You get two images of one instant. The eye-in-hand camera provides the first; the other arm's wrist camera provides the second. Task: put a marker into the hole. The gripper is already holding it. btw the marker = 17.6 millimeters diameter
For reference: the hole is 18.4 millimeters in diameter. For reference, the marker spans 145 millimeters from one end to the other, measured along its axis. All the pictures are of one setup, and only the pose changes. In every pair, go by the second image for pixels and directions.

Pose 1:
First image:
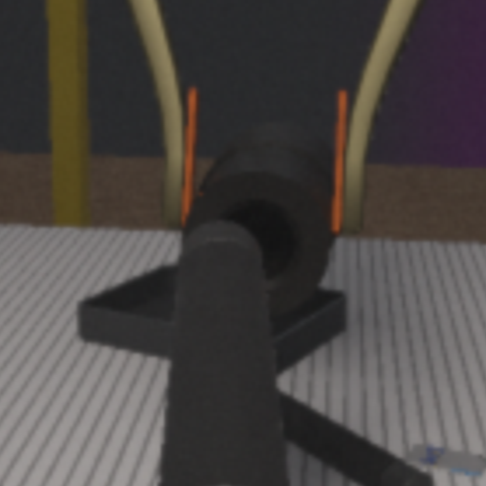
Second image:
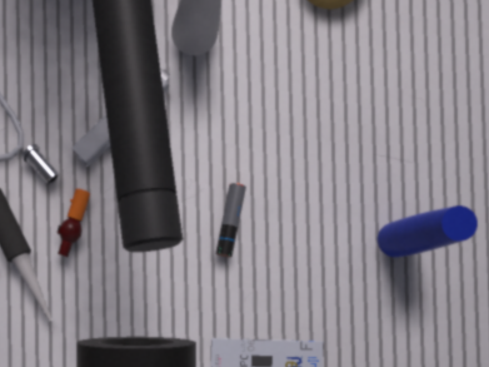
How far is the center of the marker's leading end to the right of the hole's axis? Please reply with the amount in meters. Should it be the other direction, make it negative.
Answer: 0.005
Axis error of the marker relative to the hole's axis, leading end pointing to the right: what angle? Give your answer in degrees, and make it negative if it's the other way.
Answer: 7
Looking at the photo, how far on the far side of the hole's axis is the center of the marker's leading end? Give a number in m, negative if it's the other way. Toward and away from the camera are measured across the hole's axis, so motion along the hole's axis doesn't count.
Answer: -0.003
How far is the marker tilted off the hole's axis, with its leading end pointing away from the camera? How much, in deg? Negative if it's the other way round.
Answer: -3

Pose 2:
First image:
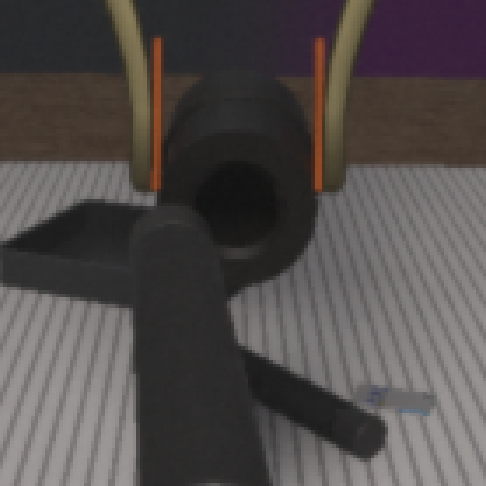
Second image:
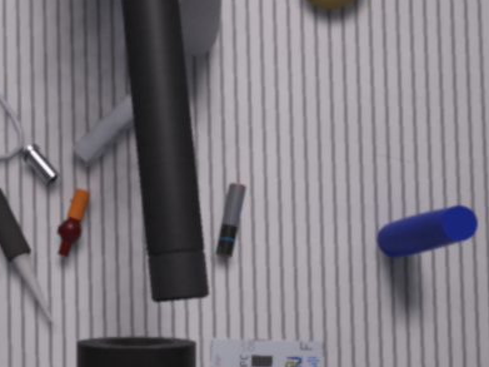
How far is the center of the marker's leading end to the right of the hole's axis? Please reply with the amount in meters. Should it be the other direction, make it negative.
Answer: 0.013
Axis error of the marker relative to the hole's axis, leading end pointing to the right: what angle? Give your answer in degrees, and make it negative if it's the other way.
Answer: 6
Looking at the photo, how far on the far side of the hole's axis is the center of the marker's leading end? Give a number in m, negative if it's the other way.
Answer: 0.004
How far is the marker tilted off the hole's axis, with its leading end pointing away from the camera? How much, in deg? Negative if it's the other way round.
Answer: 0

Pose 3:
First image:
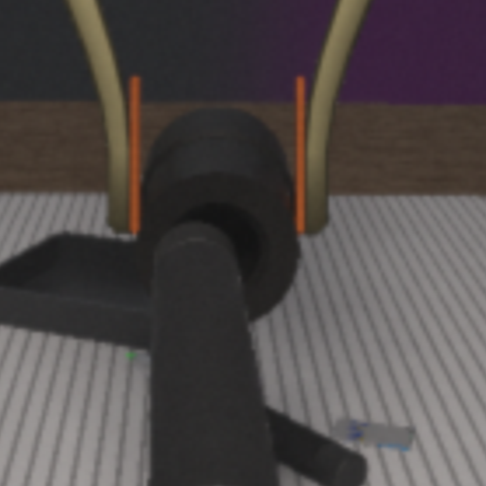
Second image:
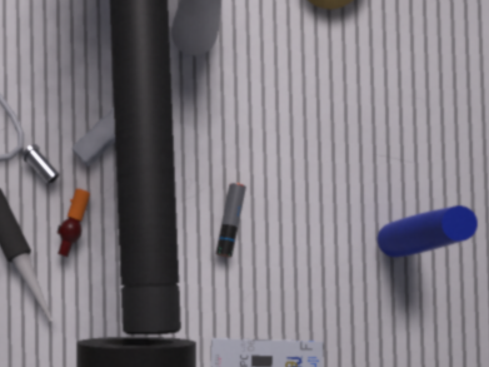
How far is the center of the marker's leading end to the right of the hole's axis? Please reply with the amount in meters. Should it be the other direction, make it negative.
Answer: 0.005
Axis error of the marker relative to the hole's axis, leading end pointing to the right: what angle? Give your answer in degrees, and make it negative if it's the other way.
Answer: 2
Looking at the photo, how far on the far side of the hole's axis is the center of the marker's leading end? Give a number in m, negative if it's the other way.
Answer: 0.001
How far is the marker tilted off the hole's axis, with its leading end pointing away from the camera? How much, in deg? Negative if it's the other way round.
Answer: 0

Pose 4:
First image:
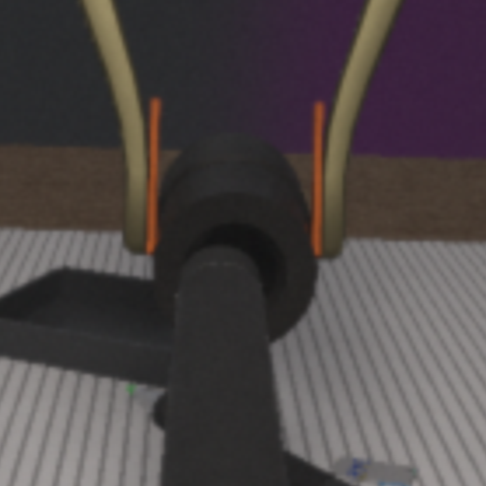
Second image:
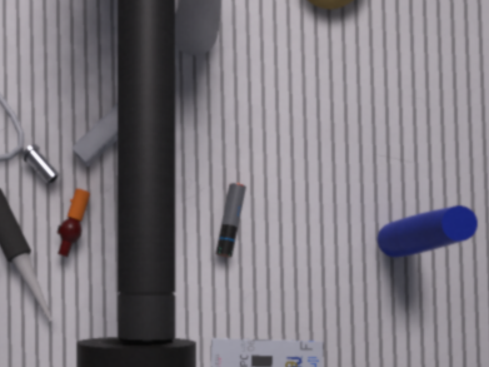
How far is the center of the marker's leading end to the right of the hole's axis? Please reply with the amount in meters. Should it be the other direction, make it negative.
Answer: 0.003
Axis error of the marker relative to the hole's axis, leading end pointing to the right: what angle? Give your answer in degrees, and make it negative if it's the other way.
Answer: 0
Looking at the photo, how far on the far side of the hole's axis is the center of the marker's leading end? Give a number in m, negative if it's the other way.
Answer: 0.002
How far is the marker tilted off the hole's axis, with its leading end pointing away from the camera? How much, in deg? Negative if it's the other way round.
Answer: 0

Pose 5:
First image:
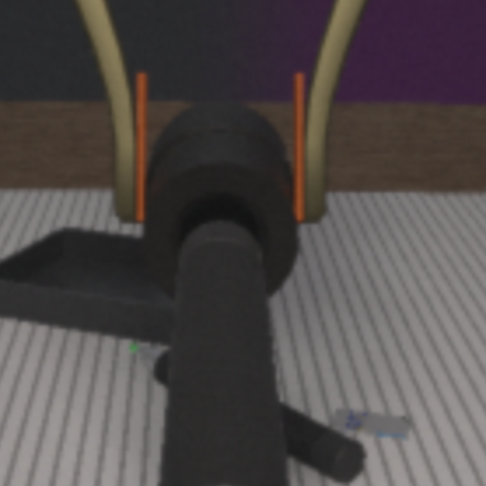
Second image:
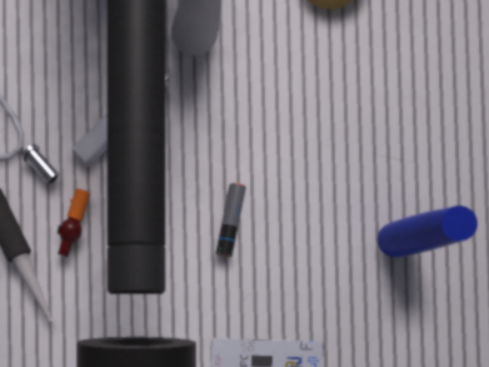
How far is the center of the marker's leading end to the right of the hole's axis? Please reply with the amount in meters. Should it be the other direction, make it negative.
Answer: 0.000
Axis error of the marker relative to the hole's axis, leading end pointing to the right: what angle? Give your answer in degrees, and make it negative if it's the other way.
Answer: 0
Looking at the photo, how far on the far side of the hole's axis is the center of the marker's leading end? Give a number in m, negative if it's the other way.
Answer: 0.000
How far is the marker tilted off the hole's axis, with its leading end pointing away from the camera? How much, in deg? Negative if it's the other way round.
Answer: 0
